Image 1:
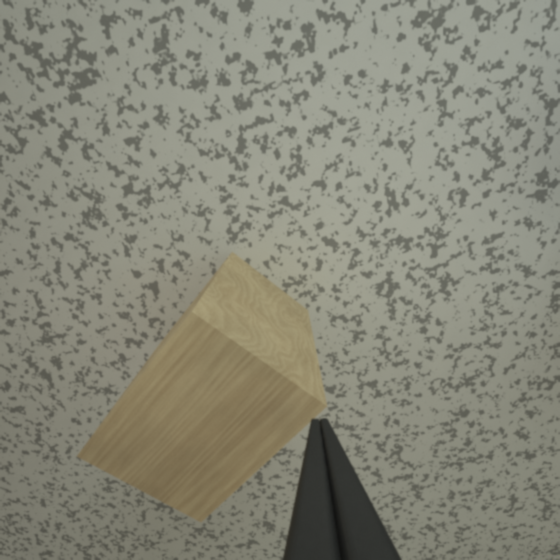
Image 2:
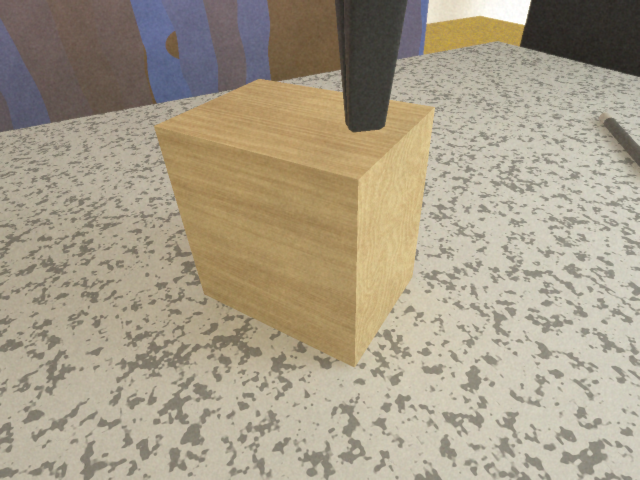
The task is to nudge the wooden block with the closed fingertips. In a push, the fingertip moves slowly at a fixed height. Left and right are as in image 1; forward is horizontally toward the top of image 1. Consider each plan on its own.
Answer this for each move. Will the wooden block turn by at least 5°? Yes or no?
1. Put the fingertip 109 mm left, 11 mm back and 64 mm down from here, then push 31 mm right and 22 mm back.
Yes
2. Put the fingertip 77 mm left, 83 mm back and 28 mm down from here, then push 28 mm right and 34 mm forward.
Yes
